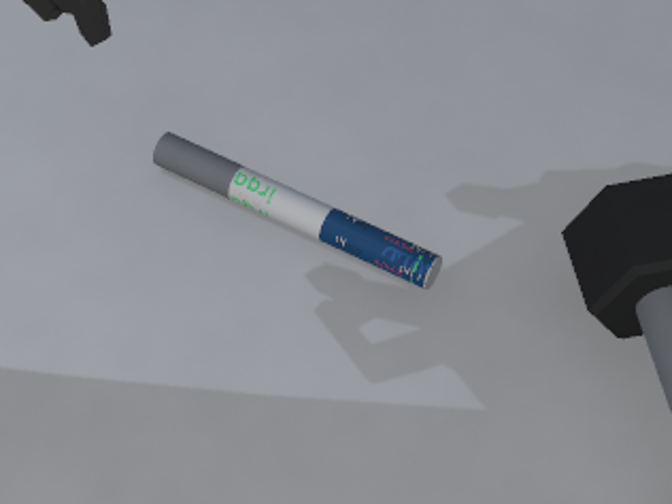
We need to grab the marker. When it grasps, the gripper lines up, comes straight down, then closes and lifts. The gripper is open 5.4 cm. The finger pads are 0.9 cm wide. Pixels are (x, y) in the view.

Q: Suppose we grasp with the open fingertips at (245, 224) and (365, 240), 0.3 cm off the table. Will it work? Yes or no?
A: No
